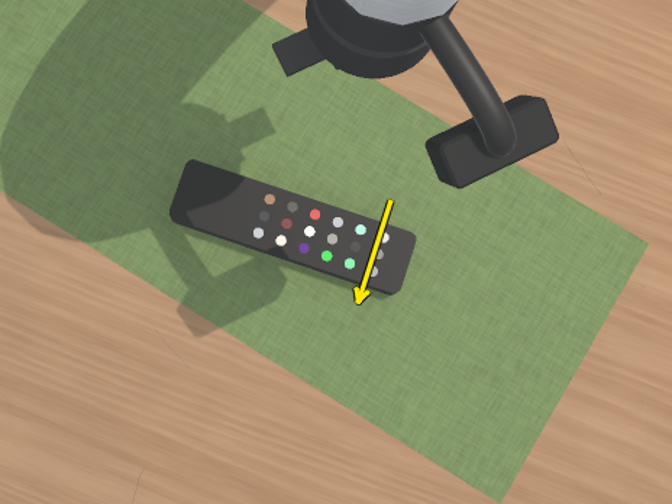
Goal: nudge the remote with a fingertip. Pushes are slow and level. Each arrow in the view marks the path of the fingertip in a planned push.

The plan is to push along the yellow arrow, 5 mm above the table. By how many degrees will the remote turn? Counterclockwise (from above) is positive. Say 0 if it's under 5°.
-37
